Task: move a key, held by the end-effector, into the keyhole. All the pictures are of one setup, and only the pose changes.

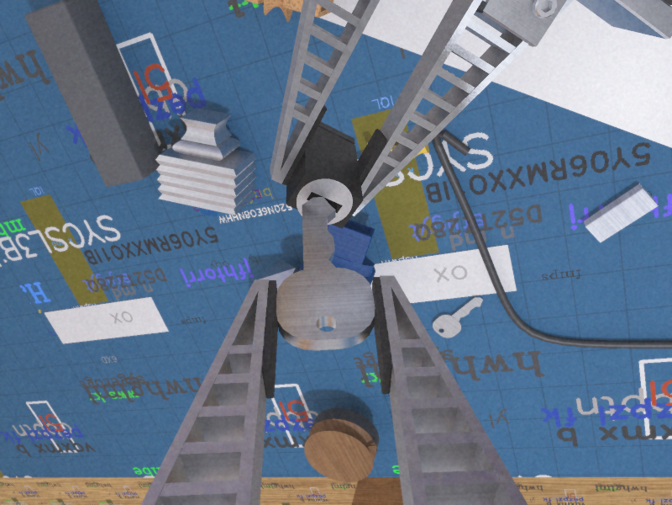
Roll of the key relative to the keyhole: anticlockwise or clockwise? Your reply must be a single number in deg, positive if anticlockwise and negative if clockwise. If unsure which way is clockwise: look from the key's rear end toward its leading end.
31
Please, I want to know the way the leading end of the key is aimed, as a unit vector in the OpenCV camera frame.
[-0.06, -0.66, 0.75]
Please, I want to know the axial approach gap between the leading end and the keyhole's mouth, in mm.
0.7 mm

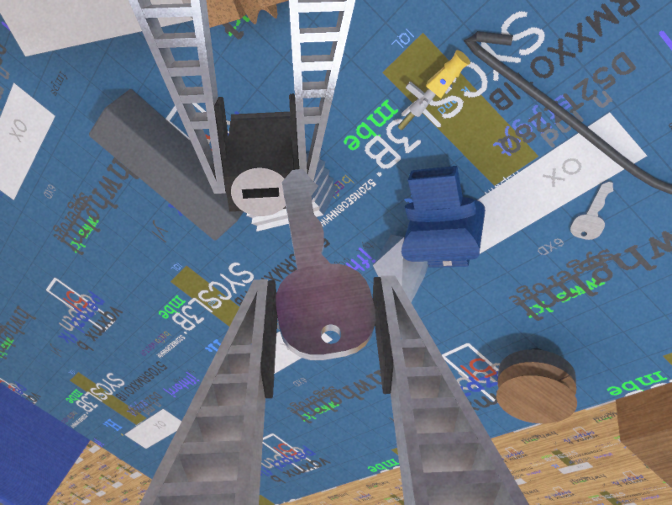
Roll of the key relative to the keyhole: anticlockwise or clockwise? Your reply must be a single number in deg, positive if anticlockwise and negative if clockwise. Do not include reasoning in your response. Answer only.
0
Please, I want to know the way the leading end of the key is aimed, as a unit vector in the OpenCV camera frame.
[-0.19, -0.85, 0.49]
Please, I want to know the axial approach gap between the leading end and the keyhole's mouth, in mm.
1.4 mm

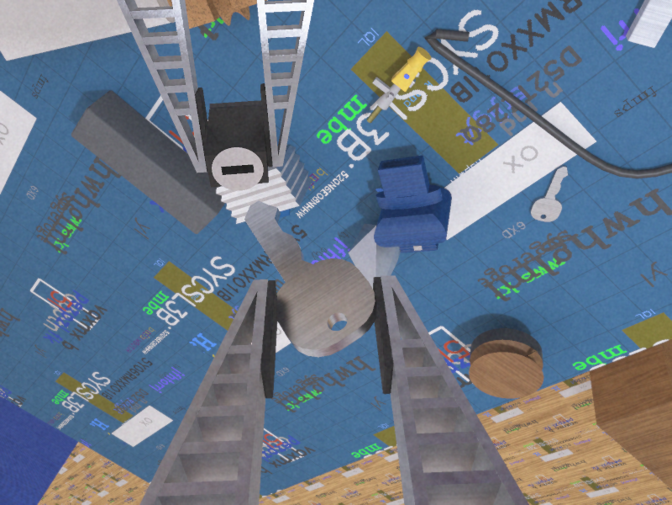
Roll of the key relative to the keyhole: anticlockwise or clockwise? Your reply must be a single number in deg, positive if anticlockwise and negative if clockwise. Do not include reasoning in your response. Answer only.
17
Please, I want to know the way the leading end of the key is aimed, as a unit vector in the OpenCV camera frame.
[-0.48, -0.61, 0.63]
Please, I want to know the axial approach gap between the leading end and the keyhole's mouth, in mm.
24.3 mm

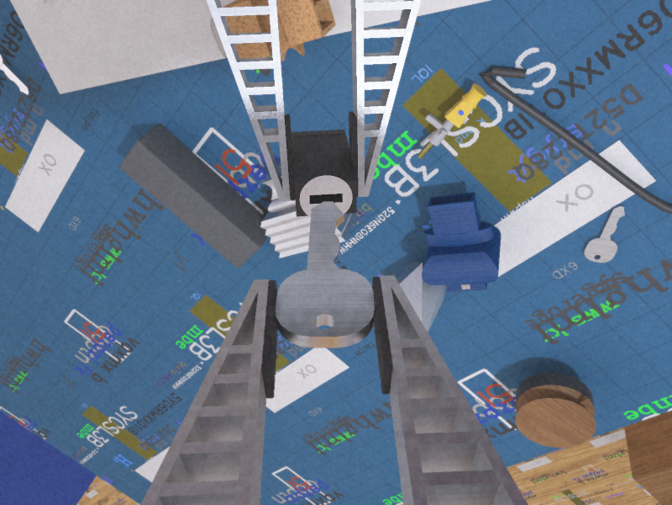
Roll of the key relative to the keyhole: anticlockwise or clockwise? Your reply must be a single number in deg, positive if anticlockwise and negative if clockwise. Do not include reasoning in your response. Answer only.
0
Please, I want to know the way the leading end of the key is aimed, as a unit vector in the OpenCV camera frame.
[0.01, -0.63, 0.78]
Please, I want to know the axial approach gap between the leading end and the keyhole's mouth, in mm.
9.2 mm

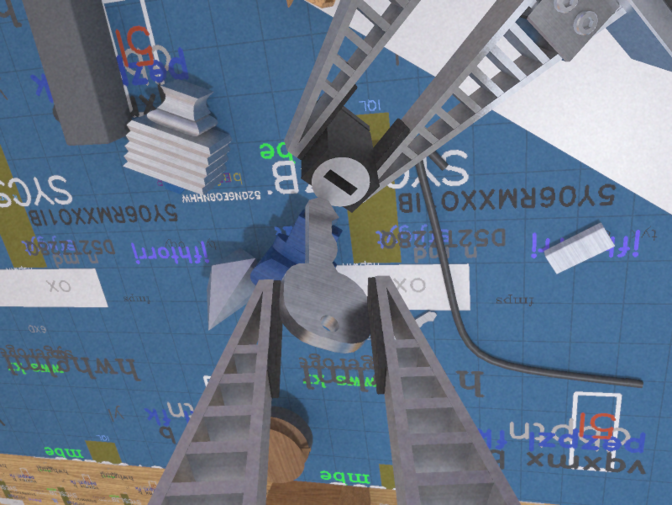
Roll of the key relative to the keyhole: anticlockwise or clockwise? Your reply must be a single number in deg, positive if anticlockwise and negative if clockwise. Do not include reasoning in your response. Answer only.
14
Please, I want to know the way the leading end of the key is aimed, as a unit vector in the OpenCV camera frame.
[-0.04, -0.65, 0.76]
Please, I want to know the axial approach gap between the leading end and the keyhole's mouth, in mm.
0.1 mm

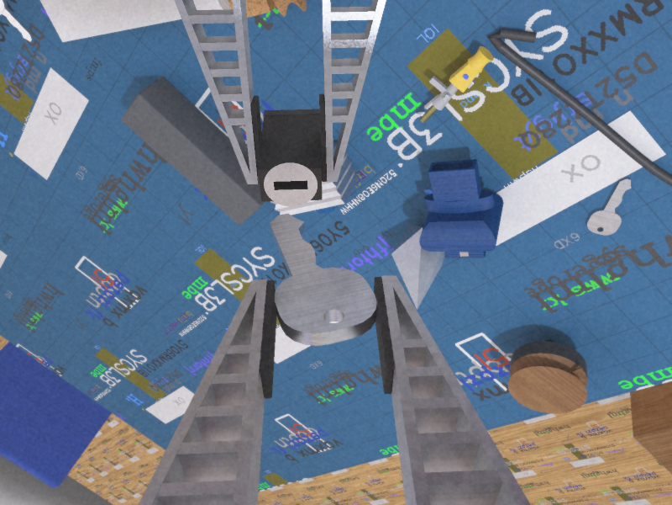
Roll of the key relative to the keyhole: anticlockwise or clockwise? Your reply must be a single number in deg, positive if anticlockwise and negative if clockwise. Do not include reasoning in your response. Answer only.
0
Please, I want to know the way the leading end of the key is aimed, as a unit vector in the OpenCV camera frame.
[-0.31, -0.53, 0.79]
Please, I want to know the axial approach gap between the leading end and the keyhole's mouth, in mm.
11.6 mm

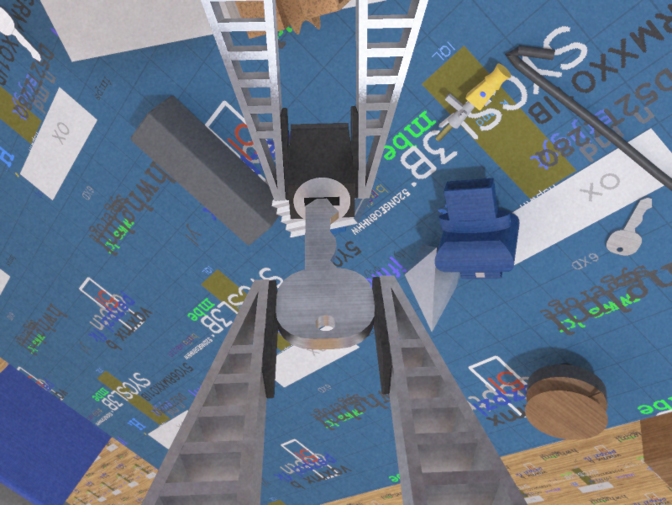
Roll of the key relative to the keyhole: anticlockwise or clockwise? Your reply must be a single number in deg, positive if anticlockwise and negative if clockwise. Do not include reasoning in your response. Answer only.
0
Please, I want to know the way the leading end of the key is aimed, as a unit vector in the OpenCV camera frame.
[-0.04, -0.65, 0.76]
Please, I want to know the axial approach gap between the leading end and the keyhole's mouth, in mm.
0.2 mm

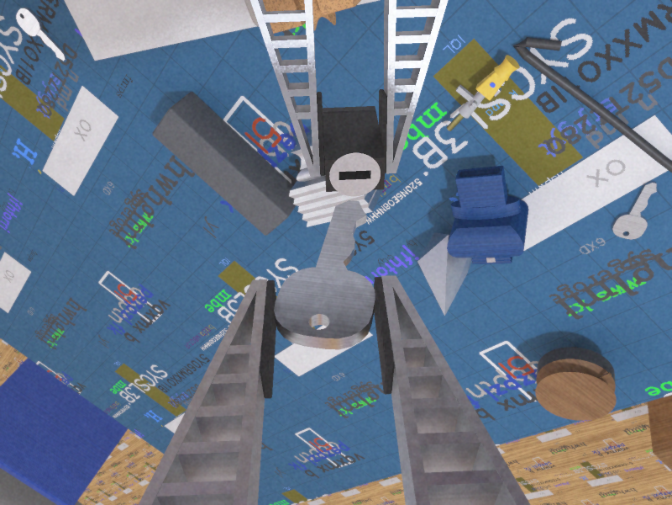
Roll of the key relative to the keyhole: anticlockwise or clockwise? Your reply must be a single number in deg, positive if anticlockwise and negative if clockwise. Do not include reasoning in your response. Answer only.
-1
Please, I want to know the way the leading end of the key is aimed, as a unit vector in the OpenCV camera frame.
[0.18, -0.63, 0.75]
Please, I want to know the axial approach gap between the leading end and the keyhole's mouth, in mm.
17.8 mm
